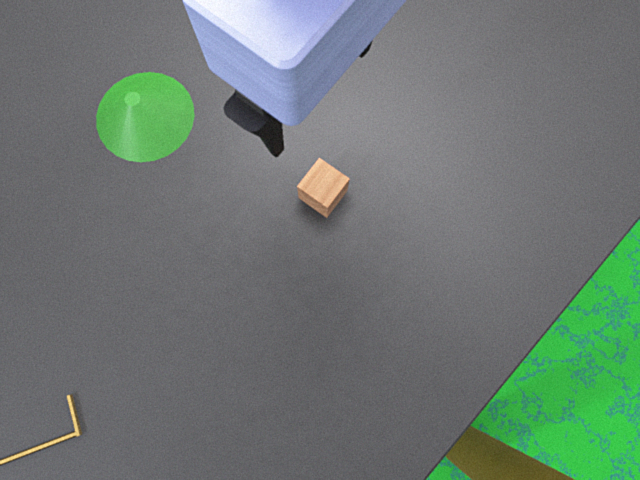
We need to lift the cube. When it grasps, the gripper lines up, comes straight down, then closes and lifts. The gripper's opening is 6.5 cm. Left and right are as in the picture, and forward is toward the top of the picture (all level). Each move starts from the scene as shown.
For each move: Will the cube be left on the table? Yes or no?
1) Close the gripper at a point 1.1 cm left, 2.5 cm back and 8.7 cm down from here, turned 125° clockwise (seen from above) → Yes
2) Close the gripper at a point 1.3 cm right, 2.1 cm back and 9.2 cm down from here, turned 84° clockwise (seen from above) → No
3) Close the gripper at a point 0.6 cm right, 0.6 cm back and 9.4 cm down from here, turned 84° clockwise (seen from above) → No
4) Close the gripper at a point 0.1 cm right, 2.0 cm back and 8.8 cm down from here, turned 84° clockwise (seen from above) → No
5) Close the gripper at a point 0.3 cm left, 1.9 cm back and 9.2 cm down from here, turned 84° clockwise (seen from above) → No
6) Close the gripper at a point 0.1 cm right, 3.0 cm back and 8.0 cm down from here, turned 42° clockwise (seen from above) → Yes
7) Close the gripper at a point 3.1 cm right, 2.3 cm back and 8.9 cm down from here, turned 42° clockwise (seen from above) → Yes
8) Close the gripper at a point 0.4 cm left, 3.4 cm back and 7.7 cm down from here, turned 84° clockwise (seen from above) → Yes
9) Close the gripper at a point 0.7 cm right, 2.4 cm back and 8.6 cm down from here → No
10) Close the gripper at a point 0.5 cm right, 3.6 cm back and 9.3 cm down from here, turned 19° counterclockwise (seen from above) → Yes
